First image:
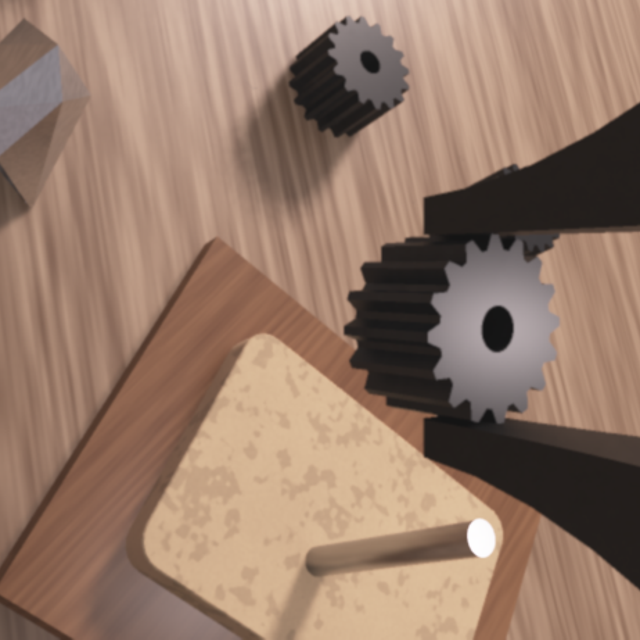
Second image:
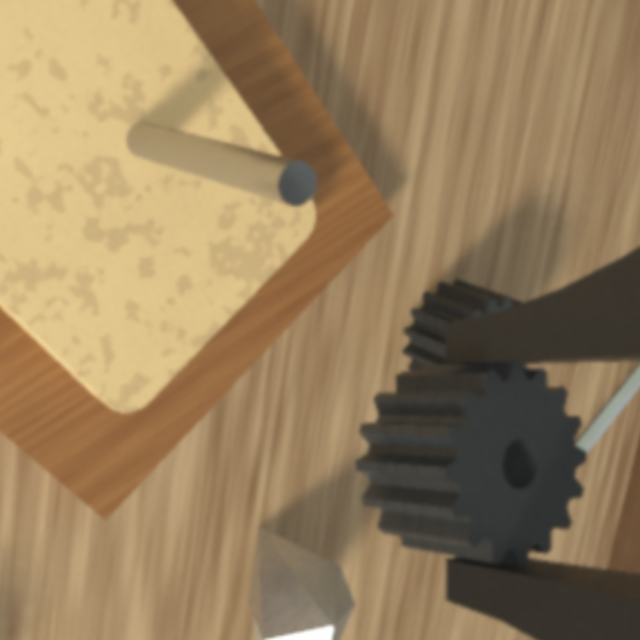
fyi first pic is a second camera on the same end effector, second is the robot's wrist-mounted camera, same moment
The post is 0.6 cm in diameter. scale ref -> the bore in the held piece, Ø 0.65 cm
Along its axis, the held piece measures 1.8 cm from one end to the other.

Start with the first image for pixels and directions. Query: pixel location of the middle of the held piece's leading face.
(411, 323)
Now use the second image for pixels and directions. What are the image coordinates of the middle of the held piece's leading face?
(428, 457)
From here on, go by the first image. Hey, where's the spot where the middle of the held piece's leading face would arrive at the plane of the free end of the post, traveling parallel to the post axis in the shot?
(352, 346)
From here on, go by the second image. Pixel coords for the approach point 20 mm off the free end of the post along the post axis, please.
(387, 209)
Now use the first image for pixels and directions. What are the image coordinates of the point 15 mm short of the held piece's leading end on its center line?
(483, 327)
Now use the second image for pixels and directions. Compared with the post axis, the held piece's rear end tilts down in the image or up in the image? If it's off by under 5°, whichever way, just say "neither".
Up
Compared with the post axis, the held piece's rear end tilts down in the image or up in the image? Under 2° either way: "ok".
Up
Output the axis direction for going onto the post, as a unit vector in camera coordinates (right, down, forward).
[-0.60, -0.30, 0.74]
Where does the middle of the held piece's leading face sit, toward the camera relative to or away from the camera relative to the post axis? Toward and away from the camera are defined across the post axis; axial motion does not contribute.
Away
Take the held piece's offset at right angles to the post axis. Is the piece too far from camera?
Yes
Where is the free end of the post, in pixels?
(297, 184)
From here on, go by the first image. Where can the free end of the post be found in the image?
(481, 537)
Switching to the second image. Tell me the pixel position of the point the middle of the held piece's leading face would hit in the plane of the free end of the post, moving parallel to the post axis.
(366, 423)
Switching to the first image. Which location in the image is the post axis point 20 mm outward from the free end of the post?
(572, 524)
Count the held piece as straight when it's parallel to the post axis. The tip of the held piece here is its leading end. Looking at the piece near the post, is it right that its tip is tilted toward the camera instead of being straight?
No
